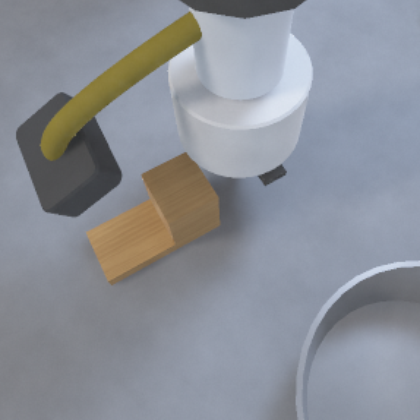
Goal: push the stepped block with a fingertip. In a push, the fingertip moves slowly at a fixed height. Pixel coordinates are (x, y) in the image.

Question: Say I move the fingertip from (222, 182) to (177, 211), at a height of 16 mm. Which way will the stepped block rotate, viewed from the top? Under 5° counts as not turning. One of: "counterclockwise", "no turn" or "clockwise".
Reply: no turn
